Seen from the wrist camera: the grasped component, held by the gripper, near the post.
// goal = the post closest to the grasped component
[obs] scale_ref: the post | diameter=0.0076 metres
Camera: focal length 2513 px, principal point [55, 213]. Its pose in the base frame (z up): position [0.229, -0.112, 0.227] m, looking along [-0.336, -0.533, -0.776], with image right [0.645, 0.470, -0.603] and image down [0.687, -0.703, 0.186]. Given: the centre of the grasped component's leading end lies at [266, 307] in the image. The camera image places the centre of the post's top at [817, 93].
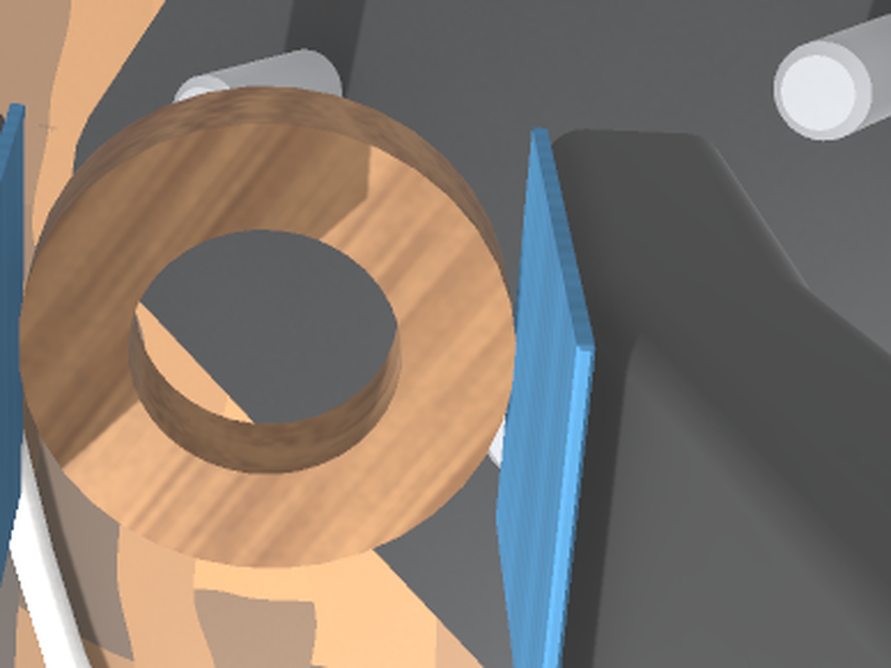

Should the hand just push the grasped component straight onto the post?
Not yet. Swing the grasped component's tail end 23.1° up in the image and 23.9° away from the camera, pivoting on its leading end. Move the grasped component 2.5 mm towards the camera. Then guide it straight on.

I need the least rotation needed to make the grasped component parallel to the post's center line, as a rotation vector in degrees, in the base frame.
[10, -31, 0]

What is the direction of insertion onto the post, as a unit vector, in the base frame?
[0.00, 0.00, -1.00]

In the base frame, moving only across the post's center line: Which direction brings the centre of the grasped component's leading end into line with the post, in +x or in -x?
+x

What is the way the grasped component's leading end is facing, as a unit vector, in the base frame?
[-0.52, -0.16, -0.84]
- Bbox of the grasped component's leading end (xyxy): [30, 84, 508, 515]
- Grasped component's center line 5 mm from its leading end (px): [264, 349]
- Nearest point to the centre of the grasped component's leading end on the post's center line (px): [305, 299]
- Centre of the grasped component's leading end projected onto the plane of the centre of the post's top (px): [786, 100]
